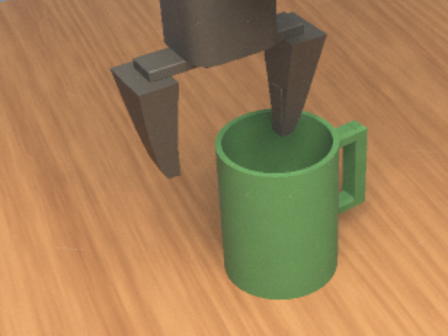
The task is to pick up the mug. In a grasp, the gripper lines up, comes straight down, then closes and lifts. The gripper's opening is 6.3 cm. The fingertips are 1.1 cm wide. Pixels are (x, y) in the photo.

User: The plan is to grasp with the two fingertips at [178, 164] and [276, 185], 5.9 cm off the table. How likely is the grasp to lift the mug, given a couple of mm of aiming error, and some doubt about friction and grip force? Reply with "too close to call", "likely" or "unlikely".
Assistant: likely
